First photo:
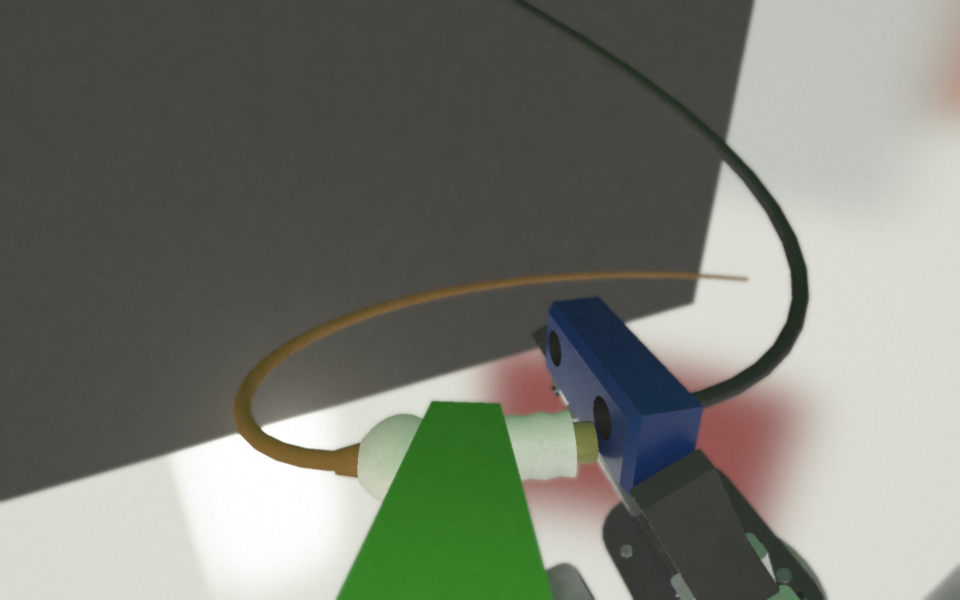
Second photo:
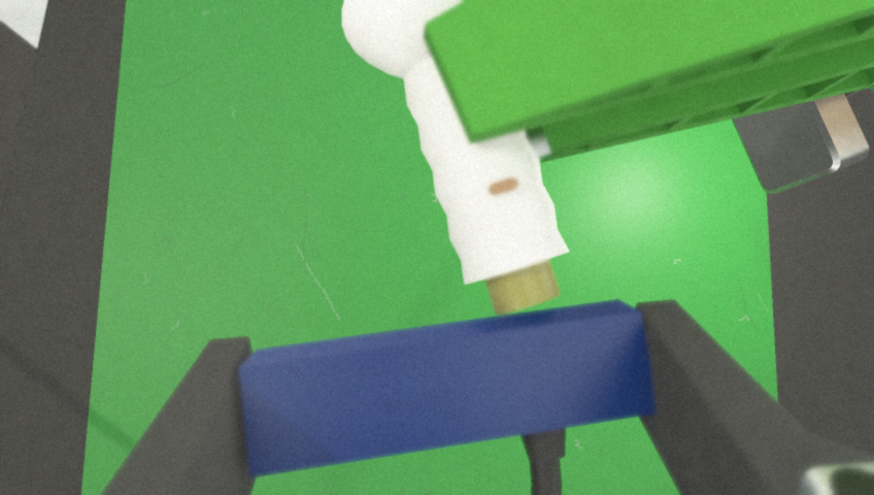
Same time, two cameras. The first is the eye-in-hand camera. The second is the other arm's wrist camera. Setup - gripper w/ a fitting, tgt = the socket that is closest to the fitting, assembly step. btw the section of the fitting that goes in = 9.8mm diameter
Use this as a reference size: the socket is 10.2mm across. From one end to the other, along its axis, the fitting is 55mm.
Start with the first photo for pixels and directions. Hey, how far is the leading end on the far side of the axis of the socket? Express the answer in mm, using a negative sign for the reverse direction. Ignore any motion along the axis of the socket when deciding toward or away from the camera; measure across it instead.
5.6
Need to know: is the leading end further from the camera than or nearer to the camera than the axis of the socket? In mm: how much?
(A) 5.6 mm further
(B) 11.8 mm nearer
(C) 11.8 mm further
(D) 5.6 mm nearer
A
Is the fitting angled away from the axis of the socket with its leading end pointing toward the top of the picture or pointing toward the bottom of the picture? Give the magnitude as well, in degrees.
down, 4 degrees
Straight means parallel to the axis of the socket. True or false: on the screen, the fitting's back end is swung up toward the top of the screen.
True
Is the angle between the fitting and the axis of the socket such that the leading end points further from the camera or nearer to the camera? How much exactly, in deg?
nearer, 10 degrees
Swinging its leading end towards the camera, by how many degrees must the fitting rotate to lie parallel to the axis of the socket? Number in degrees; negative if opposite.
-10
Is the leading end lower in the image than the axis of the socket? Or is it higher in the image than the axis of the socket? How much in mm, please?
lower, 5.0 mm
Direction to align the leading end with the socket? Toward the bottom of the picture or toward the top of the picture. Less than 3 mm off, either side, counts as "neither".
up
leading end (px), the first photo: [593, 441]
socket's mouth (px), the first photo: [602, 417]
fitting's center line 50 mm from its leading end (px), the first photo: [382, 458]
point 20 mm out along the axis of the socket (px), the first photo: [518, 430]
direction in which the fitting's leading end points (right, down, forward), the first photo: [1.00, -0.07, 0.03]
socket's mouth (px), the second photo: [524, 312]
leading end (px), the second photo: [527, 304]
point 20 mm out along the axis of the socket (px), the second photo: [505, 186]
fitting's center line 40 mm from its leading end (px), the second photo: [443, 44]
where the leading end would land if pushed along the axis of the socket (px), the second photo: [529, 311]
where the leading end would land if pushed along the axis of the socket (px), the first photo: [597, 440]
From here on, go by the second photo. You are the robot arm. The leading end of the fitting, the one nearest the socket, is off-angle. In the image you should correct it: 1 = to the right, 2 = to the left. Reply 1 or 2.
2
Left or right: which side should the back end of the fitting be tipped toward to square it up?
Right
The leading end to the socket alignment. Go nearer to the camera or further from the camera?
further
